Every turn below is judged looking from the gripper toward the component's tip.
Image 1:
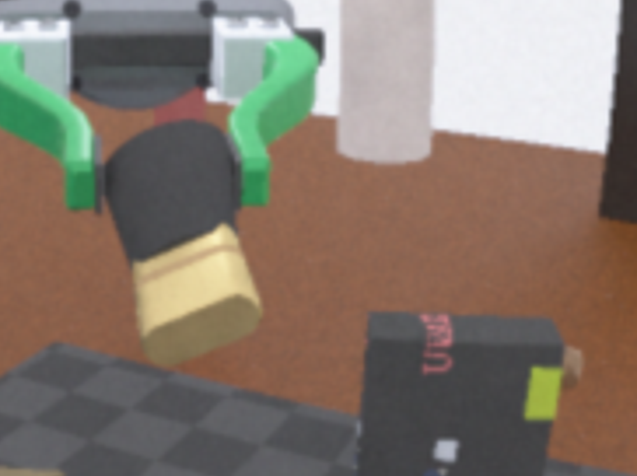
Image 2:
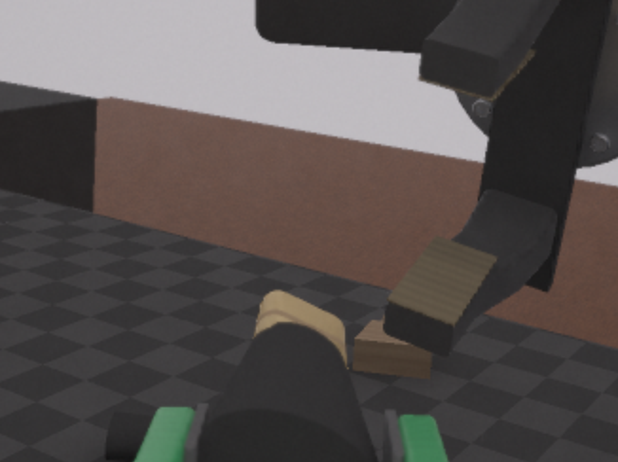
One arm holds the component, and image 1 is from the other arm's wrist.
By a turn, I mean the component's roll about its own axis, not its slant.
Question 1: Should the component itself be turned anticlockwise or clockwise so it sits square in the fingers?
anticlockwise
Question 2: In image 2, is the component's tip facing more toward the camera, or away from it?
away
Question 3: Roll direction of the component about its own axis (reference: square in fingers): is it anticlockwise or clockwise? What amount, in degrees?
clockwise, 24°
